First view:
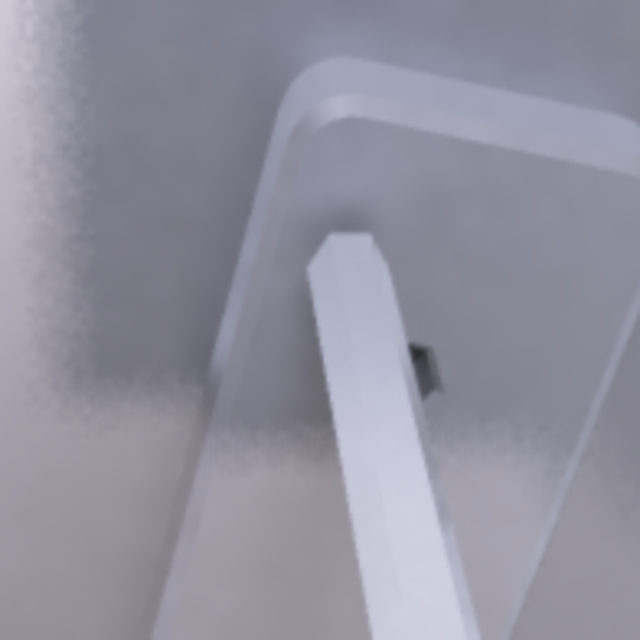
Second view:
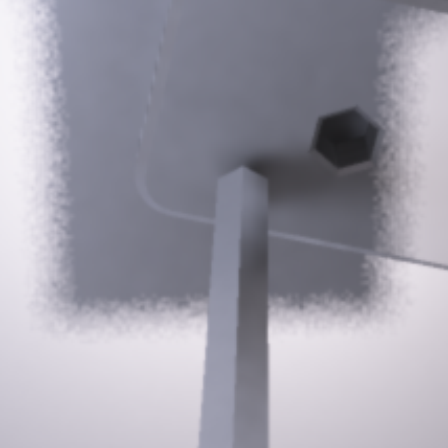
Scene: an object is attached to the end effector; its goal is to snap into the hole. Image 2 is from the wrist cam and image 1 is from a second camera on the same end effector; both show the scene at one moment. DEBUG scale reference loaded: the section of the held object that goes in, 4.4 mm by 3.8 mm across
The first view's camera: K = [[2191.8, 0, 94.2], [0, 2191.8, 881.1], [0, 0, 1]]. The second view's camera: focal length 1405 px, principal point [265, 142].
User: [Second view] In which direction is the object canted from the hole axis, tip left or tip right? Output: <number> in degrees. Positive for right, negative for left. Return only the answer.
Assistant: 1
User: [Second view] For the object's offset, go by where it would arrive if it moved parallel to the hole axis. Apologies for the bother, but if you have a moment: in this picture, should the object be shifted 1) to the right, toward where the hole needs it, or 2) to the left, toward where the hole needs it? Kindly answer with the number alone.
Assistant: 1
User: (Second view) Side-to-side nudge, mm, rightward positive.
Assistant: 8 mm
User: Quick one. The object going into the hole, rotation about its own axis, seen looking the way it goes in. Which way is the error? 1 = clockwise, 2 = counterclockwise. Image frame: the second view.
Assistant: 2
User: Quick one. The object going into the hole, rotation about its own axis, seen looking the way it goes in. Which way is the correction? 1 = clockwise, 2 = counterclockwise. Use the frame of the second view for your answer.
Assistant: 1
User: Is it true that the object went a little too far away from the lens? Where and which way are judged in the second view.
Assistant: Yes
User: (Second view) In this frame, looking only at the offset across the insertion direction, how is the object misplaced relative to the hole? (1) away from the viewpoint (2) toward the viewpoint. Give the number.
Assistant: 1
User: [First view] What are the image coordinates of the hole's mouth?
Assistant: [393, 383]
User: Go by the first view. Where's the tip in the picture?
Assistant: [347, 265]
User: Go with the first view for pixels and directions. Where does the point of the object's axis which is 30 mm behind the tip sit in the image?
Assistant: [405, 542]
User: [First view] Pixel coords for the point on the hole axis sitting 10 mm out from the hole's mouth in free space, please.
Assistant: [412, 470]
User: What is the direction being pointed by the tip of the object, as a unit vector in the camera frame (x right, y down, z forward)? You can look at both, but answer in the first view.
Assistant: [0.00, -0.62, 0.78]
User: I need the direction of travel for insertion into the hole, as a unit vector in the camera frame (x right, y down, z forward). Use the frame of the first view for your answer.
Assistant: [0.00, -0.64, 0.77]
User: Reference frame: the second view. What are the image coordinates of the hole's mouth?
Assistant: [347, 141]
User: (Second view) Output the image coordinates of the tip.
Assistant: [243, 190]
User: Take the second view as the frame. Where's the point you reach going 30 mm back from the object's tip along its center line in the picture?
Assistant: [235, 420]
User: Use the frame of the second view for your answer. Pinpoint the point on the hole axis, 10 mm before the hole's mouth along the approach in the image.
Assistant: [358, 199]
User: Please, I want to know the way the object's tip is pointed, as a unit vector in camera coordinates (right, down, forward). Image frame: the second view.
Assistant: [0.00, -0.40, 0.92]
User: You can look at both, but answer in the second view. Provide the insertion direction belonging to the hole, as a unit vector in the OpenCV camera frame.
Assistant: [-0.02, -0.40, 0.92]
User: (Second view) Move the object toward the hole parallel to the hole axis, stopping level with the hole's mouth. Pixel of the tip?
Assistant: [242, 180]
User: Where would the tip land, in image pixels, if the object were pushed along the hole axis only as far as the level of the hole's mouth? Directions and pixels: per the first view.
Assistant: [344, 252]
